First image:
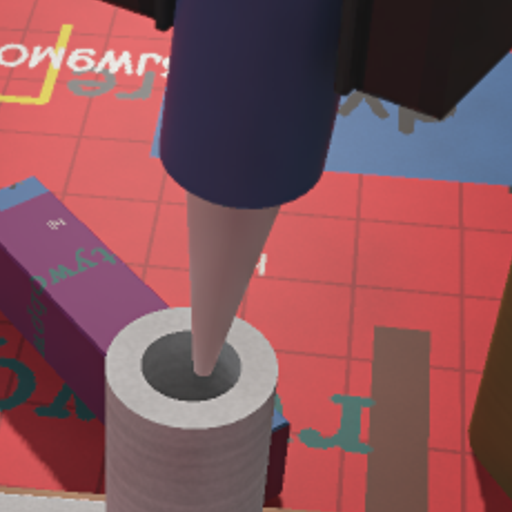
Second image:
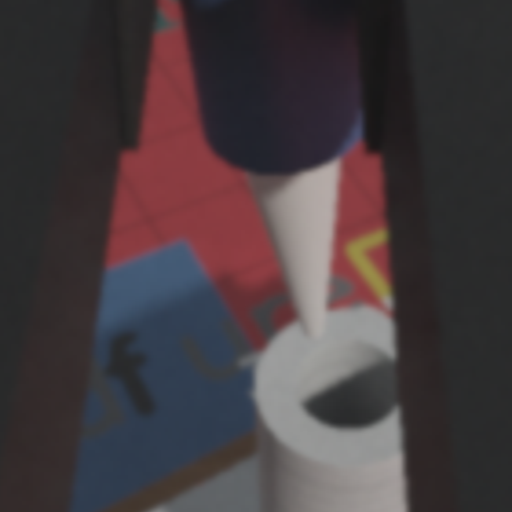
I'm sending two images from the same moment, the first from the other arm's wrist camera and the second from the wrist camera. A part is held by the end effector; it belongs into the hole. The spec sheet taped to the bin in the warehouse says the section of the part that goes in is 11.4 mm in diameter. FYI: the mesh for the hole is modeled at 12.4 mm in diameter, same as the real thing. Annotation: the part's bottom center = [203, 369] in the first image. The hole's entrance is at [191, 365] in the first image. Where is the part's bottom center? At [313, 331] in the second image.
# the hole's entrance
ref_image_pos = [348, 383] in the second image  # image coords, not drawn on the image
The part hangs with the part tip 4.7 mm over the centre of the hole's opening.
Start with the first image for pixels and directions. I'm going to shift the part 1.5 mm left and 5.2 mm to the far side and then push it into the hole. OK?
No. Tilt the part's upper end 4.3° left and 2.6° to the far side, pivoting on its bottom. Then make that move, and guide it straight in.
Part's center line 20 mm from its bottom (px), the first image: [224, 248]
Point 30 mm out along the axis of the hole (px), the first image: [201, 173]
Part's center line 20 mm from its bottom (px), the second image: [297, 209]
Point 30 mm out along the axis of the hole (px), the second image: [354, 198]
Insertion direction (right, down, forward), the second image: [-0.01, 0.81, 0.59]
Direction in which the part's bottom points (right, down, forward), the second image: [0.08, 0.80, 0.59]
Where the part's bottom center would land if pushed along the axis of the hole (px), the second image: [313, 357]
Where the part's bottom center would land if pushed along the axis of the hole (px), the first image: [201, 396]
